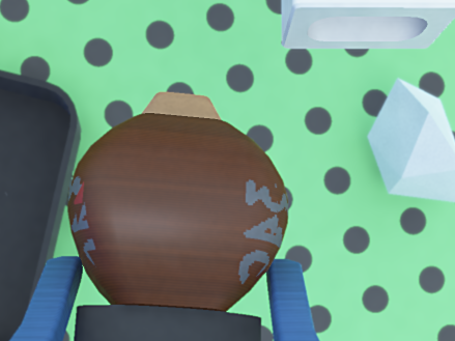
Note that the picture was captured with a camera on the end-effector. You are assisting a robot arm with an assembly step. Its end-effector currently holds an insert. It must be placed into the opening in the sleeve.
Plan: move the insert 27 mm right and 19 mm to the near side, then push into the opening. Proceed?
No. Swing the insert's back end 10 degrees to the far side, pivoting on its tip. Twist it 7 degrees counterclockwise, as seen from its back end. Then make that move, and guide it straight in.
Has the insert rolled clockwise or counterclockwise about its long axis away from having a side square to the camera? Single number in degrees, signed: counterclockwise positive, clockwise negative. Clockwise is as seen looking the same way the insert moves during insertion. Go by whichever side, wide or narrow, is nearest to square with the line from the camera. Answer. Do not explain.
-4
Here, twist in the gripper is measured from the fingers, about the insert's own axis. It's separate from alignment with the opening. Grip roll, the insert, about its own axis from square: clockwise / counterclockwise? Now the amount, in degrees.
clockwise, 7 degrees
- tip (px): (182, 99)
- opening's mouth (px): (366, 29)
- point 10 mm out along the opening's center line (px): (365, 104)
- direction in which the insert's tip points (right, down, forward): [0.05, -0.98, 0.20]
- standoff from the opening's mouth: 3 mm
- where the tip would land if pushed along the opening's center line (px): (182, 83)
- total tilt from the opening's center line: 10 degrees
